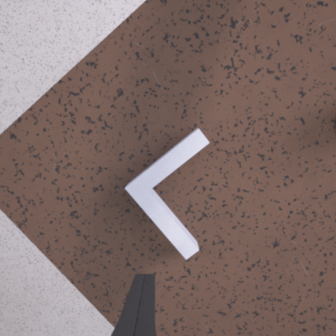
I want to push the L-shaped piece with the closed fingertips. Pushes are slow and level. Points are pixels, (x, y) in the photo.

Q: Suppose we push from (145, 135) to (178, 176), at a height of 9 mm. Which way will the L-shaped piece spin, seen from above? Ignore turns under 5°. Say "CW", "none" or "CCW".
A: CW
